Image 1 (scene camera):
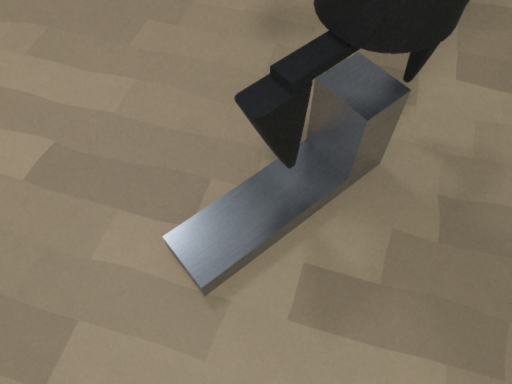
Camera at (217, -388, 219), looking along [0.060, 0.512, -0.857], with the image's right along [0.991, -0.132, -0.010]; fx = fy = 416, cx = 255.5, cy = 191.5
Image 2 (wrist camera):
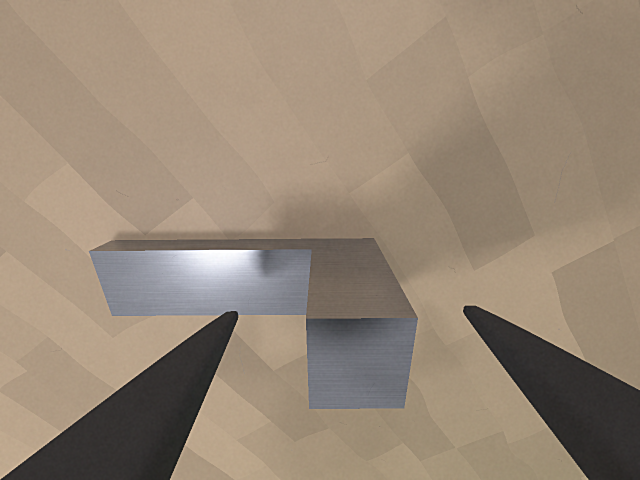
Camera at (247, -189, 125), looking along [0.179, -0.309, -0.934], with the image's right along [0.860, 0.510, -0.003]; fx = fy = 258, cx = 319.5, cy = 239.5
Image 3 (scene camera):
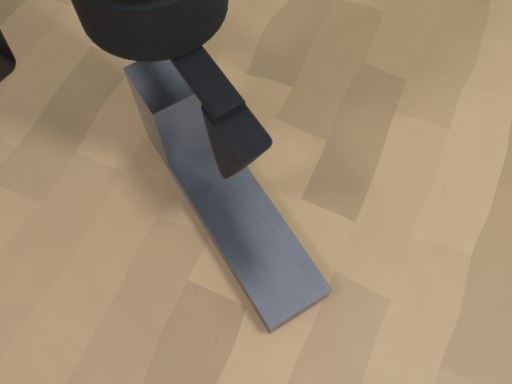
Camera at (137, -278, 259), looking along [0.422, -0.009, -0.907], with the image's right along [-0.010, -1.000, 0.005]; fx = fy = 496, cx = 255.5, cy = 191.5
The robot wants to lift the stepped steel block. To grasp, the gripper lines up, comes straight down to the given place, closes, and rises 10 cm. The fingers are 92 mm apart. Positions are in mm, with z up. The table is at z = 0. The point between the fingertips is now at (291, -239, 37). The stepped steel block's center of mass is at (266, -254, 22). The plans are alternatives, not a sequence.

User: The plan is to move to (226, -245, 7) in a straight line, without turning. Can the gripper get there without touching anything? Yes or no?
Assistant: No

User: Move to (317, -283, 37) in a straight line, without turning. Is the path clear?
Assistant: Yes.

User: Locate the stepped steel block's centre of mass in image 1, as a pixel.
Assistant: (312, 162)

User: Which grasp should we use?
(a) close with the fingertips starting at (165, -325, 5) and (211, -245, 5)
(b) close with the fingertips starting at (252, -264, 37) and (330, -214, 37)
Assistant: (b)

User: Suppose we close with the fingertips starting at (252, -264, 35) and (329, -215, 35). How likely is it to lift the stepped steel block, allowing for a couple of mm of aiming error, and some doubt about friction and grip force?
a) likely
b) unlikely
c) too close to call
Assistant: a

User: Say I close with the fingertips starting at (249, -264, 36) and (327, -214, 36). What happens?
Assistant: It's held firmly, and lifts cleanly.

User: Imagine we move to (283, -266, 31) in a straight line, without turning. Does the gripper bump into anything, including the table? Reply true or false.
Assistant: false
